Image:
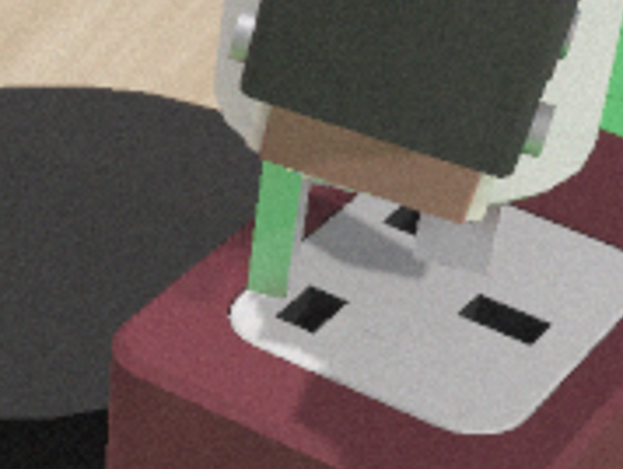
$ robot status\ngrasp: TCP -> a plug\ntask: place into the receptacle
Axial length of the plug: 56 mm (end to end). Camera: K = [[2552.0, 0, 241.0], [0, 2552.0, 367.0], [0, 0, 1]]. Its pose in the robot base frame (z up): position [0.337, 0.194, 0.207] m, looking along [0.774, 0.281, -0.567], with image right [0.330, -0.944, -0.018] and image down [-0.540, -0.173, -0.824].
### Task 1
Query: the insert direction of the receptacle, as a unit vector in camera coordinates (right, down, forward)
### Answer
[-0.06, 0.79, 0.61]
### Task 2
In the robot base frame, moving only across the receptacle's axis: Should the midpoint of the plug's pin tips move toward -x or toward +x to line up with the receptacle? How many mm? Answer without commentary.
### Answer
1.3 mm +x
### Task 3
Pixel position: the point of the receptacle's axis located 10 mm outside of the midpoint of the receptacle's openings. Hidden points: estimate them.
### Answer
(453, 215)
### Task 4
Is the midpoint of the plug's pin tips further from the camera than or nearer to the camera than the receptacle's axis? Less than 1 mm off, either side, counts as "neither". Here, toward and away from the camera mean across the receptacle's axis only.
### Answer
neither
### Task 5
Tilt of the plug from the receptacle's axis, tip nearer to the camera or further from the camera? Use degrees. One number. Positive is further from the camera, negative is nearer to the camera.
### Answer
-1
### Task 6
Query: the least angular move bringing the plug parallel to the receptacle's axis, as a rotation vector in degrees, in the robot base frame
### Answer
[-2, -1, 0]
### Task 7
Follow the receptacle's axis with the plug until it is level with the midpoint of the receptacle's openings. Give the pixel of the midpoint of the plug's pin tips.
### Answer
(378, 284)
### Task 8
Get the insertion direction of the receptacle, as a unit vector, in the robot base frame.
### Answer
[0.02, 0.10, -1.00]
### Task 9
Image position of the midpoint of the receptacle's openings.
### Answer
(442, 293)
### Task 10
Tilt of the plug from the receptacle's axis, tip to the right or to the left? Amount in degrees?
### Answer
2° left
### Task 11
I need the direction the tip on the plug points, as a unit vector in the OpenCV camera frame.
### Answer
[-0.10, 0.79, 0.60]
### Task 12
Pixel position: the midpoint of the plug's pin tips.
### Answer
(382, 244)
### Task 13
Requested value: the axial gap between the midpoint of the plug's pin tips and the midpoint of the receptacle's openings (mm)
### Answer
5.2
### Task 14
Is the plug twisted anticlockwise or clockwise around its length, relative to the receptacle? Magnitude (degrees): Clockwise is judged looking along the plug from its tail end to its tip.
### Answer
20° anticlockwise
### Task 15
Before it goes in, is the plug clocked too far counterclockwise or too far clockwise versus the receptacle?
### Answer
counterclockwise
